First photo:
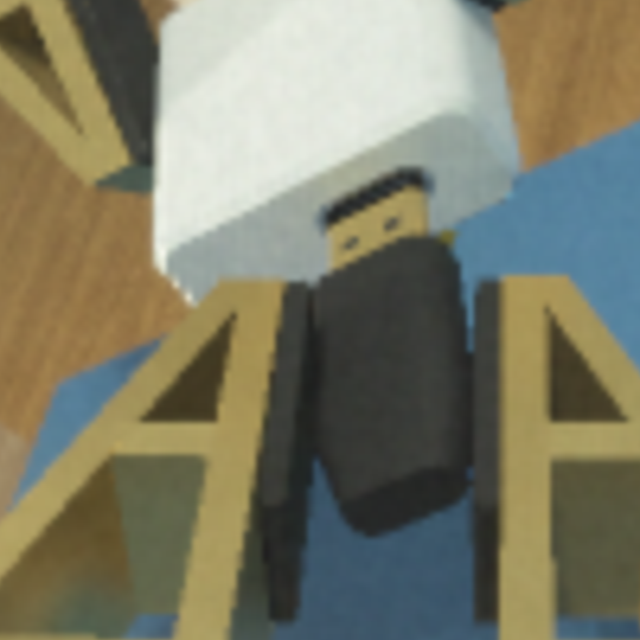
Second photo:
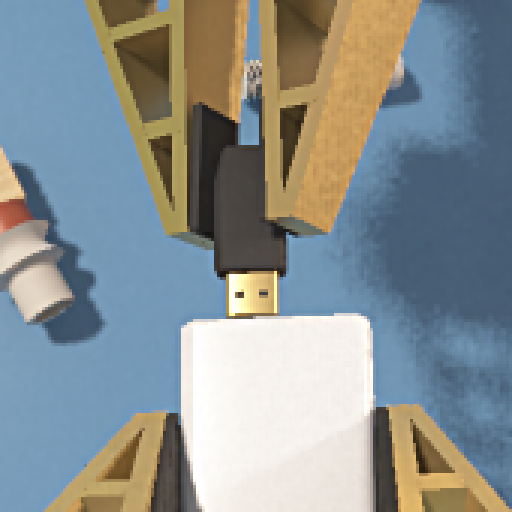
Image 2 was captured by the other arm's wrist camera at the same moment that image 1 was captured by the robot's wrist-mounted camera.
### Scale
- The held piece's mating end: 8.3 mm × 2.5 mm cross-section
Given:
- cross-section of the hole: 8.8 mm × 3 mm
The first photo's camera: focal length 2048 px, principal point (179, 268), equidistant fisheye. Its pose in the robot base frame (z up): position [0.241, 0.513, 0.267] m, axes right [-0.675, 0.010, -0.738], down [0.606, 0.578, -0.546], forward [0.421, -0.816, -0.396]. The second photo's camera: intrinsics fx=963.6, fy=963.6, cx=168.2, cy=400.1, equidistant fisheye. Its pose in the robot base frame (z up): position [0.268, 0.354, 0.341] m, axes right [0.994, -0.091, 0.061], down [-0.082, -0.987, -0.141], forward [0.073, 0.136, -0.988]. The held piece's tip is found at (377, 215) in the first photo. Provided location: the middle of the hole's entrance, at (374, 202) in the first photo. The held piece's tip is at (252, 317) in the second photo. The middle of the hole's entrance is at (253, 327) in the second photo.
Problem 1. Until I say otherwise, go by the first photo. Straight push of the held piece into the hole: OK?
Yes. It's lined up and straight, so push it straight in.

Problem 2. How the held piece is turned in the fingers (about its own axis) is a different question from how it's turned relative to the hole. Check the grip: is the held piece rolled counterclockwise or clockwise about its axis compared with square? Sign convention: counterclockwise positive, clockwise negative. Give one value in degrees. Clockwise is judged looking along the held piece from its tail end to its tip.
+28.1

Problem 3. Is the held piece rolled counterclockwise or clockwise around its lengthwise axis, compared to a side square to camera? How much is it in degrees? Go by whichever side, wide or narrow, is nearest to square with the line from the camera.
Counterclockwise, 26.6 degrees

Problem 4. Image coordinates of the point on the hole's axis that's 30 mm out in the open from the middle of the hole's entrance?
(403, 500)

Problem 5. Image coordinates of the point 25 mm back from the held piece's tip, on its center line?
(400, 461)

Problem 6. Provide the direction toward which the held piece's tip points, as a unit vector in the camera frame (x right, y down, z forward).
[0.01, -0.67, 0.74]

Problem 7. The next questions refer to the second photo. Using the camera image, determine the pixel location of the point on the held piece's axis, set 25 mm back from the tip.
(248, 170)

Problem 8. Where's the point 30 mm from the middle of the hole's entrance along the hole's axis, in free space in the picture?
(249, 152)

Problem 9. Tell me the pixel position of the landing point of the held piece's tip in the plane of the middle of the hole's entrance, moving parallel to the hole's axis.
(252, 327)

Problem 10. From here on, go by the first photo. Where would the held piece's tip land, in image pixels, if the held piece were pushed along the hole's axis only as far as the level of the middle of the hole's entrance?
(375, 201)
